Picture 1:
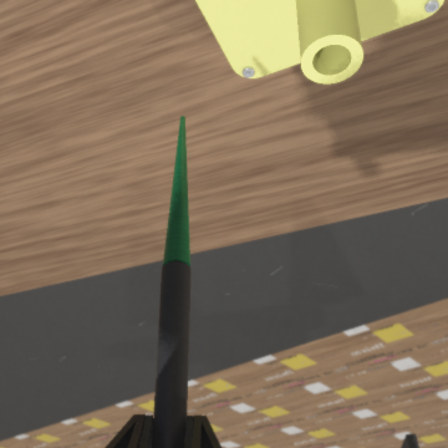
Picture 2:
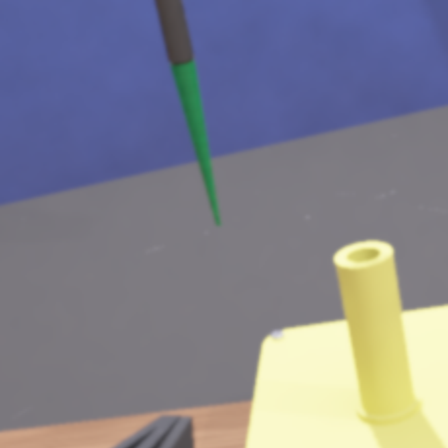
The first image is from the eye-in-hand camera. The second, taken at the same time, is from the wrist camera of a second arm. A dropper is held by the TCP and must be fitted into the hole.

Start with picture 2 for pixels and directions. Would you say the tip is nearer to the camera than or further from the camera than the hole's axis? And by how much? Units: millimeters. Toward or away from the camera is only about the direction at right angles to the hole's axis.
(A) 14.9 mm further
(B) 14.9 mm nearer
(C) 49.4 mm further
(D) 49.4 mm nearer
A
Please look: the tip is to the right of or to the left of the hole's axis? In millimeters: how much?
41.9 mm left
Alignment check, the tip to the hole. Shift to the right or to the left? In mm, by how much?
41.9 mm right
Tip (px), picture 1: (182, 117)
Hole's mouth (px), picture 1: (331, 60)
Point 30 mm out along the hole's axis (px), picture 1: (340, 137)
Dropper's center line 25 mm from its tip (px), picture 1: (180, 183)
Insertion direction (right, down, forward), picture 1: [0.03, -0.87, 0.49]
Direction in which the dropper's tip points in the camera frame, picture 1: [0.03, -0.87, 0.49]
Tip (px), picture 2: (218, 225)
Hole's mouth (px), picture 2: (363, 254)
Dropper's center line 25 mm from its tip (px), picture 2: (201, 150)
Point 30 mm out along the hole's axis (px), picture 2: (348, 164)
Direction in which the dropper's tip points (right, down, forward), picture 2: [0.11, 0.91, 0.40]
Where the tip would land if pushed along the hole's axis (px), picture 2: (226, 262)
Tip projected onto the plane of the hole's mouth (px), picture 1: (184, 87)
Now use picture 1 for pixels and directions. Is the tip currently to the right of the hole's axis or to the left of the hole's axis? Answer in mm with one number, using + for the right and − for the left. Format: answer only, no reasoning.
-44.1
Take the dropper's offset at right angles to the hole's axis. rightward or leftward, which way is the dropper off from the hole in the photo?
leftward
